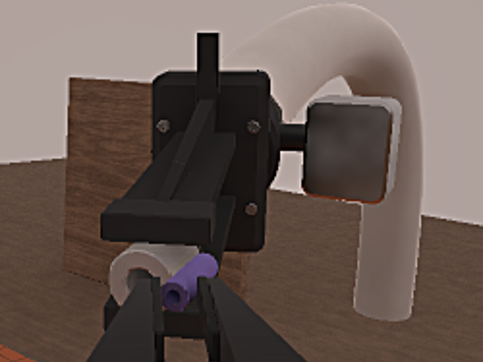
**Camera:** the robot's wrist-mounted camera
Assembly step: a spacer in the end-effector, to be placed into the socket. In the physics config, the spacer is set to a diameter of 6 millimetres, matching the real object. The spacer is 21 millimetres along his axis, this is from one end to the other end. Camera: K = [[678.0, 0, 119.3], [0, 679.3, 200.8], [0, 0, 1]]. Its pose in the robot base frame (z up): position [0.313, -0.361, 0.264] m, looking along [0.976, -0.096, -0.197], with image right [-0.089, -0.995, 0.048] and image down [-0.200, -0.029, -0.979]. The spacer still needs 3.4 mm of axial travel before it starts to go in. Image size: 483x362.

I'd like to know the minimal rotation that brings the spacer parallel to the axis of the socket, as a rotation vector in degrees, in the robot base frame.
[-1, -3, 0]
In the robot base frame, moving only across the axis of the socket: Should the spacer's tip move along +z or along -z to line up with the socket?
-z
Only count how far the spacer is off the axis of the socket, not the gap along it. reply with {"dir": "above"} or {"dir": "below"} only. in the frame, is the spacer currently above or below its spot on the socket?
{"dir": "above"}
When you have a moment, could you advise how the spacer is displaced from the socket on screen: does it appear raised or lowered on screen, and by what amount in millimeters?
Raised, 8.1 mm
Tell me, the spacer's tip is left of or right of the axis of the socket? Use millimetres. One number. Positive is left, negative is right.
-16.2
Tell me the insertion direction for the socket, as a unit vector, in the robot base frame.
[0.88, -0.47, 0.08]
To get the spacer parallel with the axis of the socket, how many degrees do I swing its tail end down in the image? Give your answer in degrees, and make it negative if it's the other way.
3.0
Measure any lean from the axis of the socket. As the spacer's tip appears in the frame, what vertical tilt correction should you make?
Tip tilted up
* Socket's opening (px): [140, 284]
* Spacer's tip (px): [204, 266]
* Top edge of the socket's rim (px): [140, 269]
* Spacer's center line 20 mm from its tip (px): [174, 296]
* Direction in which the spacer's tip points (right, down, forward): [0.40, -0.19, 0.90]
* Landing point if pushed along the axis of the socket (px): [208, 261]
